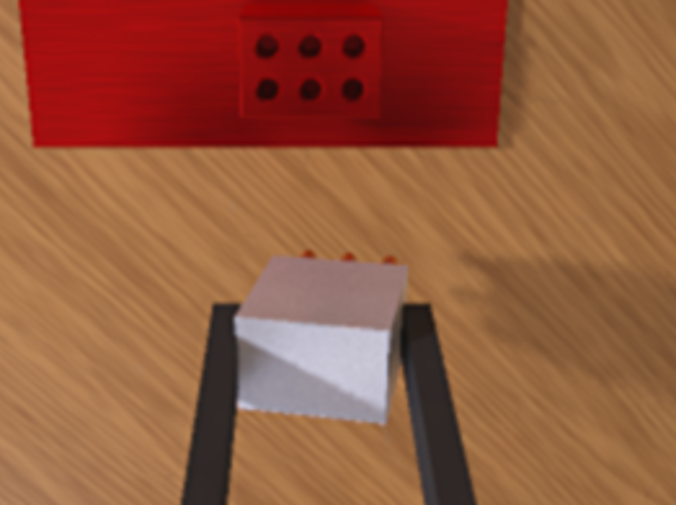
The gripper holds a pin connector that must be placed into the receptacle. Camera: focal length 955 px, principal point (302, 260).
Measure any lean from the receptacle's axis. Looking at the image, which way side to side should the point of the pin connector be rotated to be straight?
Left
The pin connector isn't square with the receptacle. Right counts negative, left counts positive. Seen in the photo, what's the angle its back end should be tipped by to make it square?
-12°
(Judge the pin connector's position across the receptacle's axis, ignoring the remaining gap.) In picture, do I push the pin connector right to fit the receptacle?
No
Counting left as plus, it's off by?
-3.0 mm
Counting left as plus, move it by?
3.0 mm
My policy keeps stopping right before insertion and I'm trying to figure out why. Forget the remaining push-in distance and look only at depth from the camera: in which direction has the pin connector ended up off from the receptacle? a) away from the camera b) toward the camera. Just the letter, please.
a
